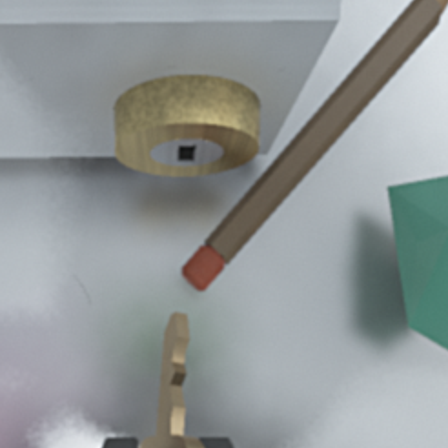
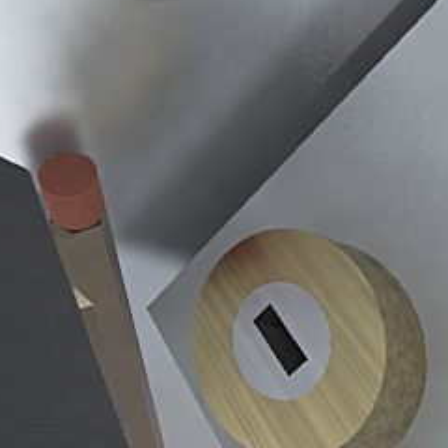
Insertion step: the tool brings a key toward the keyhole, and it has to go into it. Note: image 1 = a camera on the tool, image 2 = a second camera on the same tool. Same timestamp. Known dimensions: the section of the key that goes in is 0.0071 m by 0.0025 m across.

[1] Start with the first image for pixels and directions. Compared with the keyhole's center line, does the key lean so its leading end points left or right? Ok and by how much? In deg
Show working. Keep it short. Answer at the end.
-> Leading end at [179, 314]
20 mm back along its center line: [170, 419]
If it were straight, that would be at [179, 419]
The difference has a component of 8.5 px left
At about 5.18 px/mm, that's 8.5 / 5.18 = 1.6 mm
Its rear end leans asin(1.6 / 20) = 5° that way, so its leading end points right
=> Right, 5°
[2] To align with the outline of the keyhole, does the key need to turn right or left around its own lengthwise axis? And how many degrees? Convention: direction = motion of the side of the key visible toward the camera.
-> Left, 24°
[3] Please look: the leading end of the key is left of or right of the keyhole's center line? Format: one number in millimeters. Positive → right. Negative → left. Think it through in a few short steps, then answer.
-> Leading end at [179, 314], keyhole at [186, 153]
Gap along the axis ≈ 27.8 mm
Pushed straight in, it lands at [178, 152]
Its miss has a component of 8.4 px left
Scale that way ≈ 5.62 px/mm
Offset = 8.4 / 5.62 = 1.5 mm
=> -1.5
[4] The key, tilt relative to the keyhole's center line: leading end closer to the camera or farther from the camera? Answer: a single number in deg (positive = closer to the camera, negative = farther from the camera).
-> -15
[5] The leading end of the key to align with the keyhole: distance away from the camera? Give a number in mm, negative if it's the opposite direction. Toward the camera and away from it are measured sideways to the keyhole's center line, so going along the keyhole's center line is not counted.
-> 0.5
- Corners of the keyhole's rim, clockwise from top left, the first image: [178, 145], [196, 144], [194, 160], [177, 161]
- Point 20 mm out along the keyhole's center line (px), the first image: [186, 271]
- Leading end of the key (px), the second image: [105, 281]
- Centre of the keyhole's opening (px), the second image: [279, 339]
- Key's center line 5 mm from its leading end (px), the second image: [76, 277]
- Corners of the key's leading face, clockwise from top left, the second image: [92, 274], [112, 268], [117, 288], [97, 294]
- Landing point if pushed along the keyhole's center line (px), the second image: [290, 334]
